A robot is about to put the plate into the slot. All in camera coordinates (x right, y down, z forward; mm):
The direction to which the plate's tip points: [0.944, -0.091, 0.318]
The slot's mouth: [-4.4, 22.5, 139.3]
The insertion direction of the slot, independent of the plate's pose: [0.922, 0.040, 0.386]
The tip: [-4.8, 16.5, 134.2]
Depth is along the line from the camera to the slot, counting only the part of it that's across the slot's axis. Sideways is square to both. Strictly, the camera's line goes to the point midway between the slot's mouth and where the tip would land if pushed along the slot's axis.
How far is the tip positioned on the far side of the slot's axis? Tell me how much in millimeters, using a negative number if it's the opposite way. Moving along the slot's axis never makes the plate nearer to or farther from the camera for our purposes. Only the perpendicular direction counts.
-5
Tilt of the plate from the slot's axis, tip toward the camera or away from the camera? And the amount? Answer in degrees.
toward, 5.1 degrees
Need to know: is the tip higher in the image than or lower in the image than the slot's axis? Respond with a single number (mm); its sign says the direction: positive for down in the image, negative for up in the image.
-5
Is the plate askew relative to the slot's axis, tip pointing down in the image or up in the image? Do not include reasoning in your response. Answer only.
up
